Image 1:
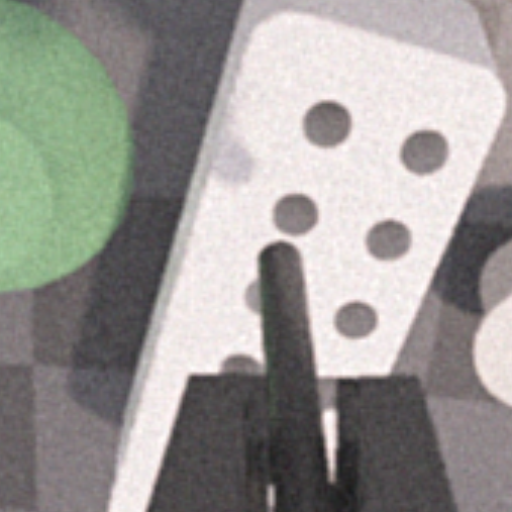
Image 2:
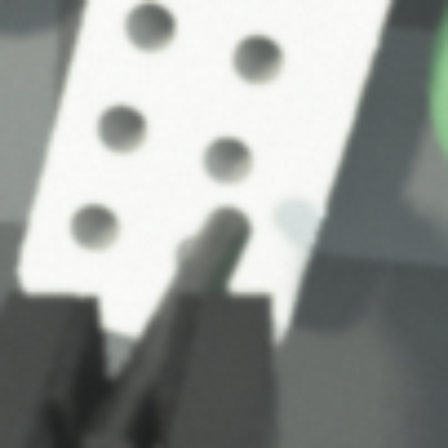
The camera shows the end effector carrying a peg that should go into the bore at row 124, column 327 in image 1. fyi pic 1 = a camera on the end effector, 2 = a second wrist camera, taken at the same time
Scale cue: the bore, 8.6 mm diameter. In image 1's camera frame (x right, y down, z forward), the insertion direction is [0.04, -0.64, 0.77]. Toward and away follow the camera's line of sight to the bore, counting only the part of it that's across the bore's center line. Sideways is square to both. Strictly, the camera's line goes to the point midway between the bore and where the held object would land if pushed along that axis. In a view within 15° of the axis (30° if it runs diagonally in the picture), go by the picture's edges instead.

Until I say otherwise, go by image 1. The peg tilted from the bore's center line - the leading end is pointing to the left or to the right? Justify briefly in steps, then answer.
Leading end at x=279, y=258
50 mm back along its center line: x=298, y=453
If it were straight, that would be at x=277, y=452
The difference has a component of 20.7 px to the right
At about 7.83 px/mm, that's 20.7 / 7.83 = 2.6 mm
Its rear end leans asin(2.6 / 50) = 3° that way, so its leading end points to the left
Final answer: Left
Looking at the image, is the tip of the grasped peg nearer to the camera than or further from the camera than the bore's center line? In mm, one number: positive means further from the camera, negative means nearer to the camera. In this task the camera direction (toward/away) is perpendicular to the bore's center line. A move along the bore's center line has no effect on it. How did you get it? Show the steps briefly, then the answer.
Image 1: leading end at x=279, y=258, bore at x=327, y=124
Image 2: leading end at x=228, y=226, bore at x=198, y=258
Let g be the gap along the axis, d the offset away from image 1's camera, and s the offset to the right in image 1
s ≈ -8.2 mm
In image 1 it looks 19.7 mm out along the axis: 0.4 g + 0.92 d + 0.04 s = 19.7
In image 2 it looks -5.7 mm out along the axis: 0.4 g - 0.84 d + 0.37 s = -5.7
Solving: g = 20.4 mm, d = 12.9 mm
Final answer: 12.9
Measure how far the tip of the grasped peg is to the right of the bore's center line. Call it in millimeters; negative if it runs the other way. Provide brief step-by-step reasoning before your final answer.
Leading end at x=279, y=258, bore at x=327, y=124
Gap along the axis ≈ 20.5 mm
Pushed straight in, it lands at x=279, y=199
Its miss has a component of 49.1 px to the left
Scale that way ≈ 5.98 px/mm
Offset = 49.1 / 5.98 = 8.2 mm
Final answer: -8.2
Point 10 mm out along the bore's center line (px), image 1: x=328, y=150
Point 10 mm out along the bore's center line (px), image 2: x=188, y=283
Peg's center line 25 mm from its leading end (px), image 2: x=192, y=297
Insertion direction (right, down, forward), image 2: [0.02, -0.25, 0.97]
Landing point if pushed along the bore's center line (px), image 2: x=245, y=179
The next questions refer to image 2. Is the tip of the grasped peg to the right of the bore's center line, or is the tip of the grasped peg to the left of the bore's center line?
Right
